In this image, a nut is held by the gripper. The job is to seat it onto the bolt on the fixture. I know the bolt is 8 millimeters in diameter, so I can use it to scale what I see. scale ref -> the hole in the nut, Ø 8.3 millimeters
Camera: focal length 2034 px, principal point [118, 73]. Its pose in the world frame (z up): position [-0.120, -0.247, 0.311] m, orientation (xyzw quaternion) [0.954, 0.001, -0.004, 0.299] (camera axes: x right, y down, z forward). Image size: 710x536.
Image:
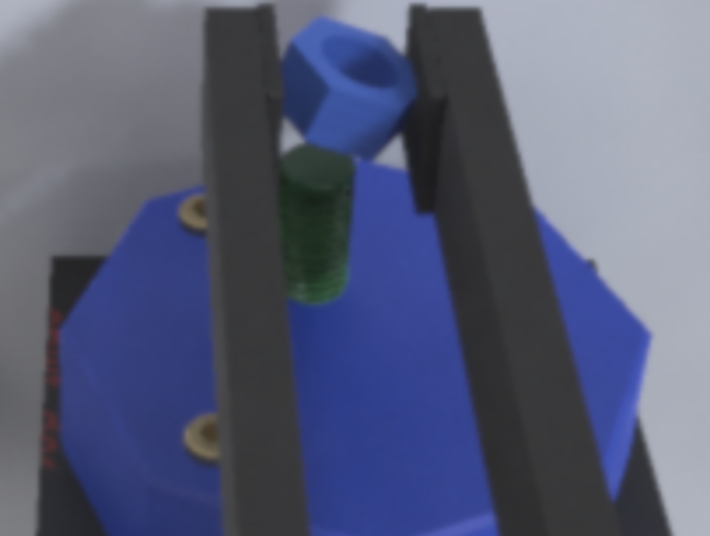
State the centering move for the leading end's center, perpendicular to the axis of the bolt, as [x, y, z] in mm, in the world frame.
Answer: [-1.0, 0.0, -0.2]
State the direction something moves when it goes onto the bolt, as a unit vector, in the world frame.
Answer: [0.00, -1.00, 0.00]
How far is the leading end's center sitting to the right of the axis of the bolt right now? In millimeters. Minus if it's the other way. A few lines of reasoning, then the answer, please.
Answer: Leading end at [331, 115], bolt at [318, 163]
Gap along the axis ≈ 6.2 mm
Pushed straight on, it lands at [327, 164]
Its miss has a component of 10.0 px right
Scale that way ≈ 9.93 px/mm
Offset = 10.0 / 9.93 = 1.0 mm
Answer: 1.0
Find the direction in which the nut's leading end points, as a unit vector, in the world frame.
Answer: [-0.35, -0.93, 0.02]
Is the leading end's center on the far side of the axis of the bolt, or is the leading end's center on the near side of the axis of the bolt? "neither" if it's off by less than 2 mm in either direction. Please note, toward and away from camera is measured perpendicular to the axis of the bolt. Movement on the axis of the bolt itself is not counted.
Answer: neither
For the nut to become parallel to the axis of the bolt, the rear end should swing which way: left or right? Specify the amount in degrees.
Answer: Left, 20 deg
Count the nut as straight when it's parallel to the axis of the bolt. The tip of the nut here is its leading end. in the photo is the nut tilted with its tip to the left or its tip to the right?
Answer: left
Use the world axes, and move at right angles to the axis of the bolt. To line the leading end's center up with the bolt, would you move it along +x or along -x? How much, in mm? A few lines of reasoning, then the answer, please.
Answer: Move right ≈ -1.0 mm, along [0.99, 0.00, 0.12]
Move to the far side ≈ 0.1 mm, along [0.12, 0.00, -0.99]
x: -1.0 × 0.99 + 0.1 × 0.12 = -1.0 mm
Answer: -x, 1.0 mm
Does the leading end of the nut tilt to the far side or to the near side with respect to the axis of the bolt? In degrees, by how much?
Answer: Near side, 4 deg
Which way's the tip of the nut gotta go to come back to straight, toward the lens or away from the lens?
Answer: Away
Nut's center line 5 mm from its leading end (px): [352, 75]
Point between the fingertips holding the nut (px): [336, 62]
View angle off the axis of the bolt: 53 deg
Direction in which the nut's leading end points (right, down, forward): [-0.35, 0.78, 0.52]
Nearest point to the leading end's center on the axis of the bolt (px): [321, 113]
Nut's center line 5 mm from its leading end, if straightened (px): [334, 73]
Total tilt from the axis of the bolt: 21 deg
